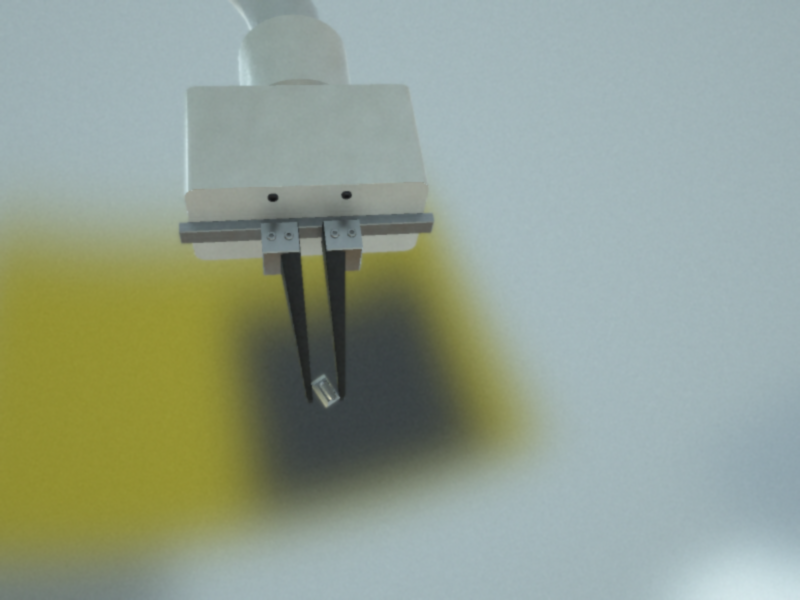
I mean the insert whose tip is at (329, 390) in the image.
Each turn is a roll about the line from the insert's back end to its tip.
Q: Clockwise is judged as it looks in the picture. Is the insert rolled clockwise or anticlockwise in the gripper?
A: anticlockwise
